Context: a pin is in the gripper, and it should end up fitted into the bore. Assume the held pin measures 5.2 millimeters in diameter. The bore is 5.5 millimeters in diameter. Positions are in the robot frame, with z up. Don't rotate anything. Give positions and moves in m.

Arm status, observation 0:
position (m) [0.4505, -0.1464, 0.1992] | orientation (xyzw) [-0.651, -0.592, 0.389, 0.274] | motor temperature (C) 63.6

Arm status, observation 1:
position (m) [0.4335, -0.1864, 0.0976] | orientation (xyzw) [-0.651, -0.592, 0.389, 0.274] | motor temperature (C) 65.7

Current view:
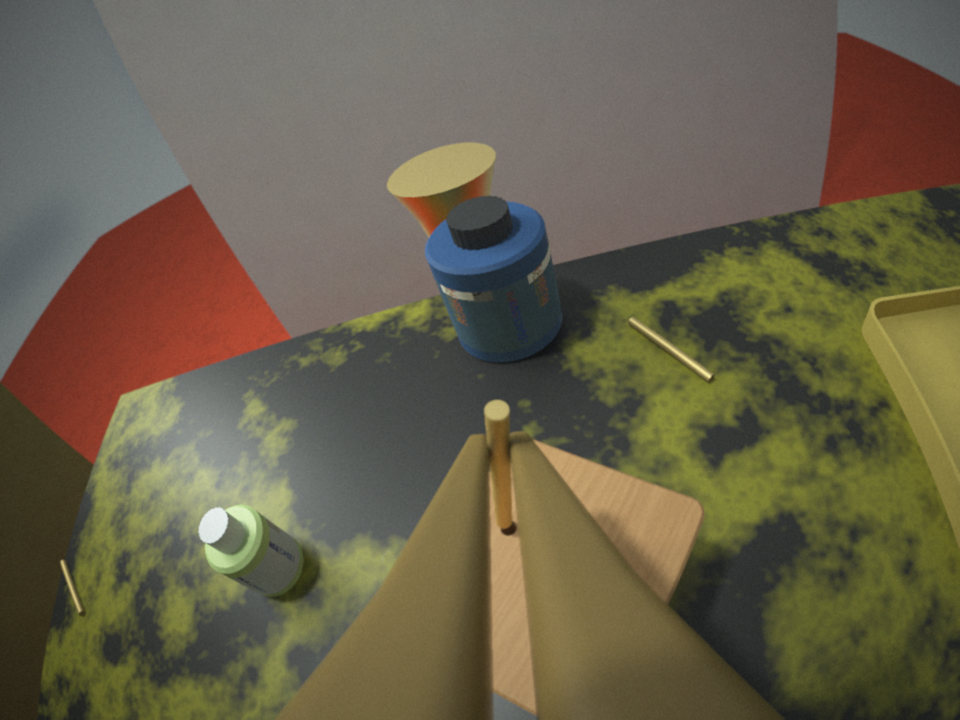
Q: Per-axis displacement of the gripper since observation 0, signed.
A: [-0.0170, -0.0400, -0.1016]

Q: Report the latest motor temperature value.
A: 65.7 C

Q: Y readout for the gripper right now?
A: -0.1864
